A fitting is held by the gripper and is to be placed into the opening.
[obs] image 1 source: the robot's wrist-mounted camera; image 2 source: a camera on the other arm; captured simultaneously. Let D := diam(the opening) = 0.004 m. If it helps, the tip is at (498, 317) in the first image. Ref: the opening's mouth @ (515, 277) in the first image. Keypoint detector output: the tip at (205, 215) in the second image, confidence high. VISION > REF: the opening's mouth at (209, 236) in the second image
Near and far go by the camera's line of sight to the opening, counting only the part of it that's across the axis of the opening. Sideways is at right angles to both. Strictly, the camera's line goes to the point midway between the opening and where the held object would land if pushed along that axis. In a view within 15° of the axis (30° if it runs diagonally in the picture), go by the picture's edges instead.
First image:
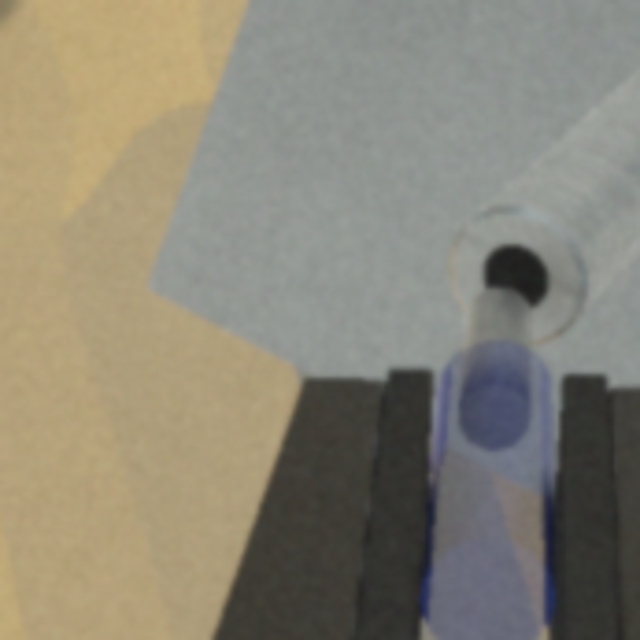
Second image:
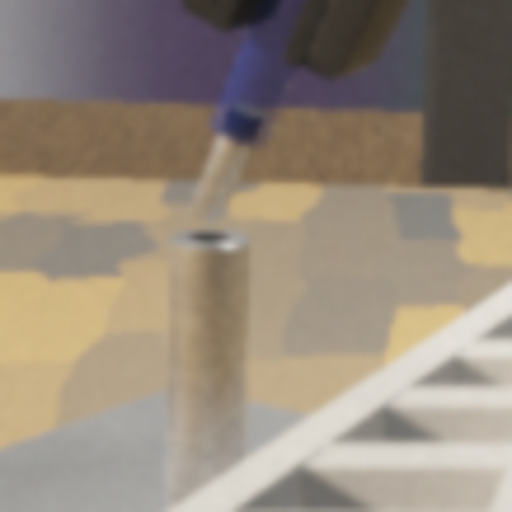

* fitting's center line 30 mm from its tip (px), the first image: (488, 580)
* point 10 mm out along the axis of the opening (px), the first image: (447, 344)
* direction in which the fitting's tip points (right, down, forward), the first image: [-0.10, -0.26, 0.96]
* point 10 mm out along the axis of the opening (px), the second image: (210, 147)
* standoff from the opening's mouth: 2.7 mm
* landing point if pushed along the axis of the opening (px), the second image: (205, 239)
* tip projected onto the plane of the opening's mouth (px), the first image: (516, 299)

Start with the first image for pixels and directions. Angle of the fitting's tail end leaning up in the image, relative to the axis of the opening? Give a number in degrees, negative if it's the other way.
-16.3

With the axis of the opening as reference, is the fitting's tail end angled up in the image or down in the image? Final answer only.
down

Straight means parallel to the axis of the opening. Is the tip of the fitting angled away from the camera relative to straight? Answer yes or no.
yes

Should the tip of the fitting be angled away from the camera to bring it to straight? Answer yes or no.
no

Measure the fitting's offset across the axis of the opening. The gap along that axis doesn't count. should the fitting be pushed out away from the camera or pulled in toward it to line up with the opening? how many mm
pulled in toward the camera, 1.0 mm

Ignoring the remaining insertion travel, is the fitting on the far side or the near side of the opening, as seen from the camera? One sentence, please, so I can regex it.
It is on the far side.

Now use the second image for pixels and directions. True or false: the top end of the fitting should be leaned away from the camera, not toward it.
True
